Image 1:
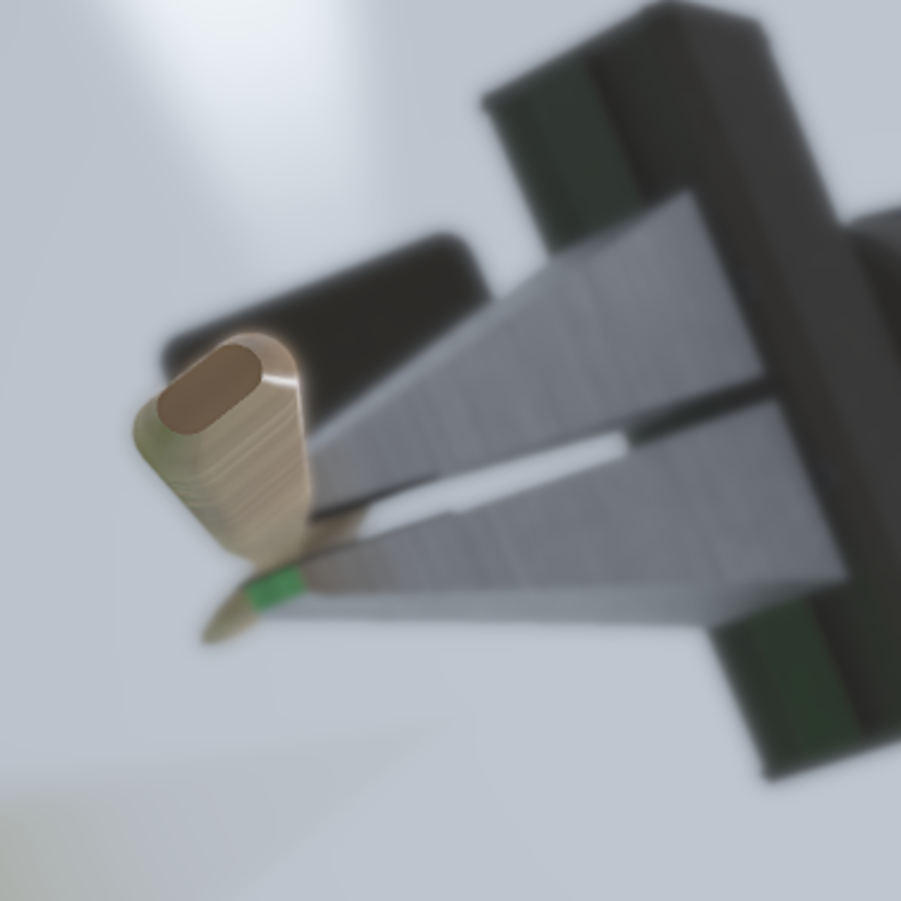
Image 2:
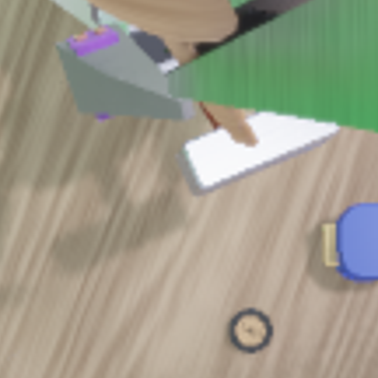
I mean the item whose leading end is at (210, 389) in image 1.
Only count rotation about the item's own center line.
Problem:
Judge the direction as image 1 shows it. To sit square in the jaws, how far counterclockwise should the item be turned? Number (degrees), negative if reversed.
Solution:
-19
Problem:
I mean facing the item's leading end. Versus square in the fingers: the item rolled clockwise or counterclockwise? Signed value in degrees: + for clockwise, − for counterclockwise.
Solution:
-19
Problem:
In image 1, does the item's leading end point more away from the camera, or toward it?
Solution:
toward
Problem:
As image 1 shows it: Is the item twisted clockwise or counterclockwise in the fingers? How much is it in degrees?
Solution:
counterclockwise, 19 degrees
